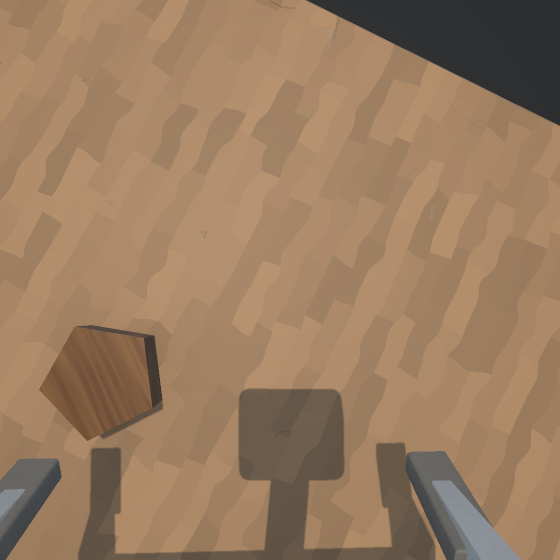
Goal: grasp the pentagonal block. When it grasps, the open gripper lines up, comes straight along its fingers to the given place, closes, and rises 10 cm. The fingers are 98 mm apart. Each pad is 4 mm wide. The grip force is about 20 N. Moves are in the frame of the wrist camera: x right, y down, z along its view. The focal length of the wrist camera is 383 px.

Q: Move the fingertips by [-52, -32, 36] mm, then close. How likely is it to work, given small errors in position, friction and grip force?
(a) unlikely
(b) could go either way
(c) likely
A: c
